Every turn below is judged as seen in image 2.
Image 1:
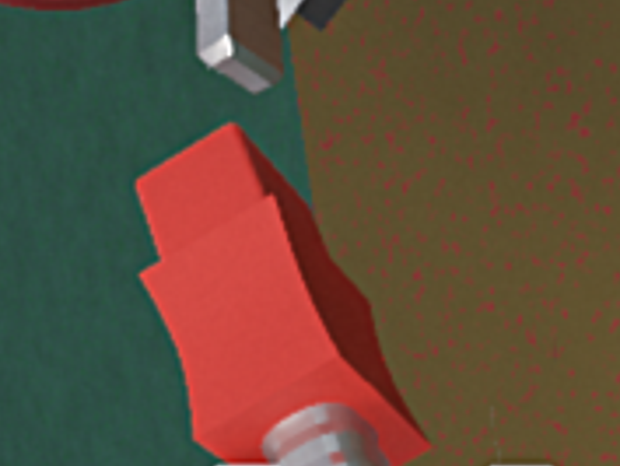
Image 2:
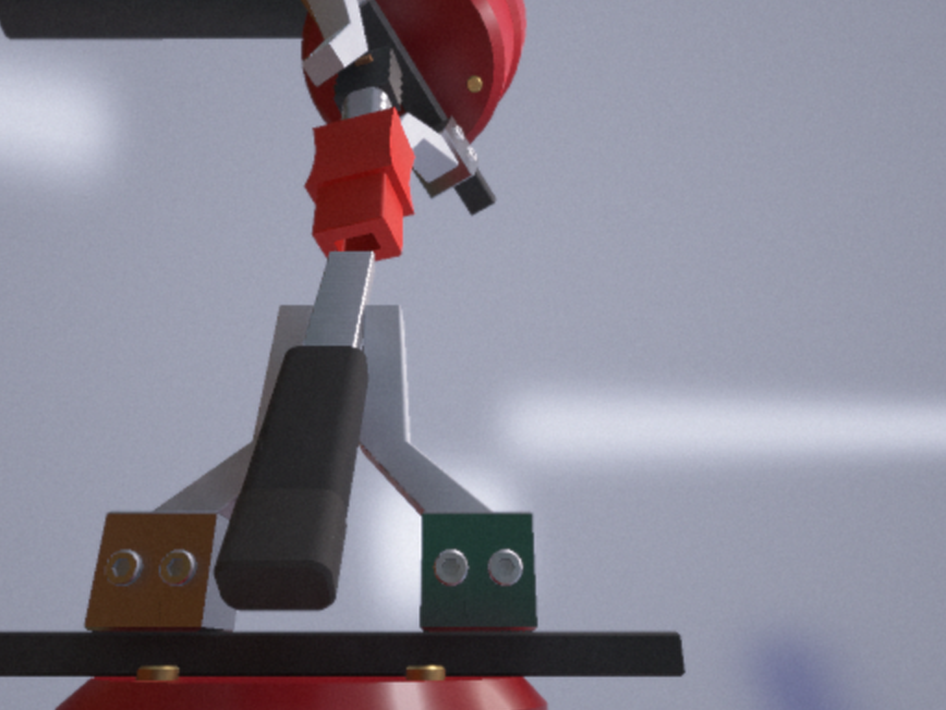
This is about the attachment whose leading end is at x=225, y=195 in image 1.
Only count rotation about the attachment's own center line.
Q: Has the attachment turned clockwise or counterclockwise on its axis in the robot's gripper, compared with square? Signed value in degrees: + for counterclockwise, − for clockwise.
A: -19
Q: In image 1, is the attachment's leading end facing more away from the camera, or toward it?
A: away
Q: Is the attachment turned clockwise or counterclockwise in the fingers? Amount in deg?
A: clockwise, 19°
